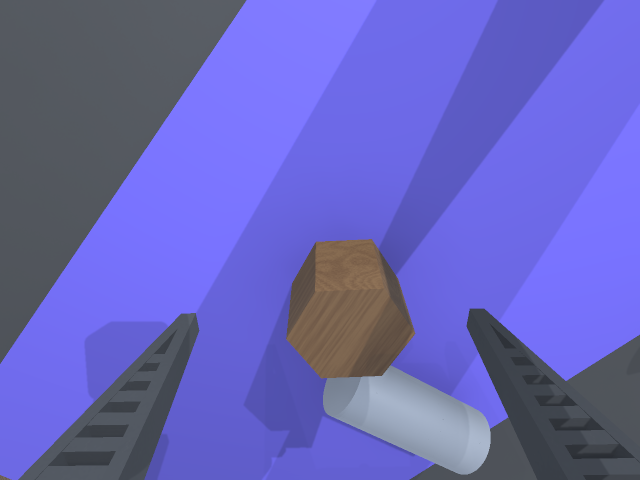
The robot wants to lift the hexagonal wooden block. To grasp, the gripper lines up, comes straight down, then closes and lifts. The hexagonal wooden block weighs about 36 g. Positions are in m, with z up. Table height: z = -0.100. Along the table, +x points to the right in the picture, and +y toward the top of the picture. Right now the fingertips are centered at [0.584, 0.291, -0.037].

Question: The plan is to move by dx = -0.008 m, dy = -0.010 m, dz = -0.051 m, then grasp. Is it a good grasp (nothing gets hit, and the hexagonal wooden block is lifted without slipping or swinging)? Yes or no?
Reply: No
